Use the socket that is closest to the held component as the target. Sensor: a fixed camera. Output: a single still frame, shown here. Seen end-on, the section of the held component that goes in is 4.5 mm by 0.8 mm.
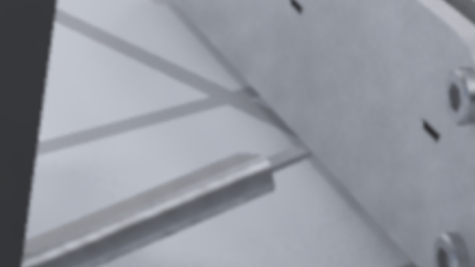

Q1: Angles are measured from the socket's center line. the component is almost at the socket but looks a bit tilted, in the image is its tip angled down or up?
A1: its tip is angled up.
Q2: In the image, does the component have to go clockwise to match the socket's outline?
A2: Yes.
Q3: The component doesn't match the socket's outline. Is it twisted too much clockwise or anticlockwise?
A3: anticlockwise
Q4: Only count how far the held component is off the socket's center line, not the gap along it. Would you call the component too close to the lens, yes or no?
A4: No
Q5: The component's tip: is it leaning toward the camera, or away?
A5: away
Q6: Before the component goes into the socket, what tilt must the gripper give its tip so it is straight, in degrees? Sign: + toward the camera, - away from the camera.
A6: +12°
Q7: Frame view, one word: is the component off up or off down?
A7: down
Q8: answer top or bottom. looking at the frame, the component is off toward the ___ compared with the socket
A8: bottom
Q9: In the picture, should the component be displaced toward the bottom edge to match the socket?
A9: No
